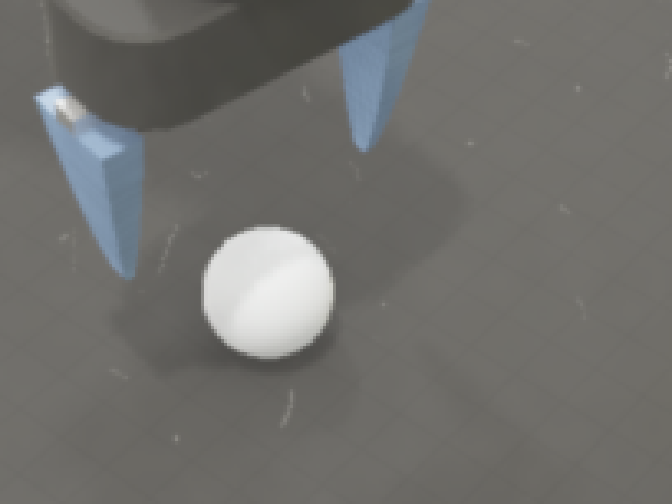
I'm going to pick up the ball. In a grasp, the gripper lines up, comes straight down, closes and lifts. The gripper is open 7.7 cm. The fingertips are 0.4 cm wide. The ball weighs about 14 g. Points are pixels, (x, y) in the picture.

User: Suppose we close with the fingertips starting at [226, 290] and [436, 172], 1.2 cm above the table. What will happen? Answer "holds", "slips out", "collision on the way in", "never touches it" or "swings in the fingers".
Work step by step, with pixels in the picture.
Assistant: Way in: a finger hits the ball at [226, 248].
Answer: collision on the way in
